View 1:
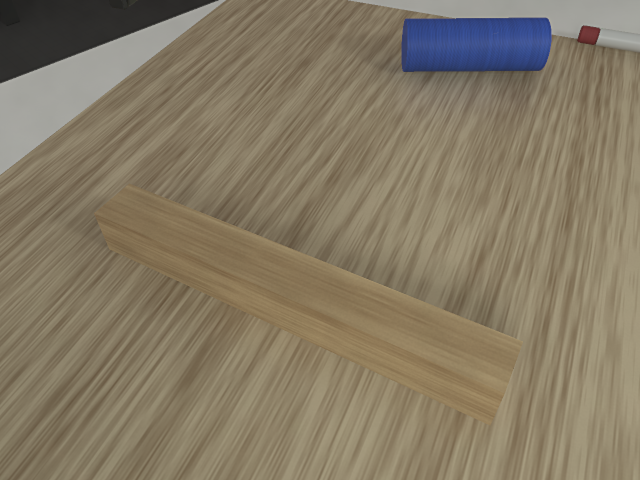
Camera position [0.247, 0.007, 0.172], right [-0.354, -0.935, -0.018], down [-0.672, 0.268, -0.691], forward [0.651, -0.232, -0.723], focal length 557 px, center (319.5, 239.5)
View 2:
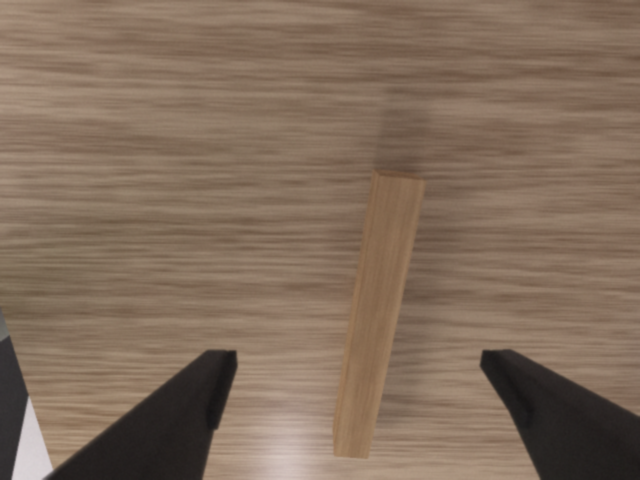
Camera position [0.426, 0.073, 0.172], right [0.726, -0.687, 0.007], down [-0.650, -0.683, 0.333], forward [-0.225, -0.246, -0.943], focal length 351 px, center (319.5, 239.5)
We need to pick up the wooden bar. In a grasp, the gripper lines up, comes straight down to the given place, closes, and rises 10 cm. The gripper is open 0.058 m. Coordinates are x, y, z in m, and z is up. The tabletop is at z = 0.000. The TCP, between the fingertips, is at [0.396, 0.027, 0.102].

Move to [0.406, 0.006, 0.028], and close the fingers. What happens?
The fingers miss it, and close on air.

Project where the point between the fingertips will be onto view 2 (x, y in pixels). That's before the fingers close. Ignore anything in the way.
[386, 263]

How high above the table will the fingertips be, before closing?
0.028 m

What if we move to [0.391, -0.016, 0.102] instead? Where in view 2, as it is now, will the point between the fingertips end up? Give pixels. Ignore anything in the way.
[449, 461]

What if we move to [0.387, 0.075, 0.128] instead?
[106, 310]

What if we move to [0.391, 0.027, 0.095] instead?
[342, 348]

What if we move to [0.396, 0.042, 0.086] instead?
[316, 286]
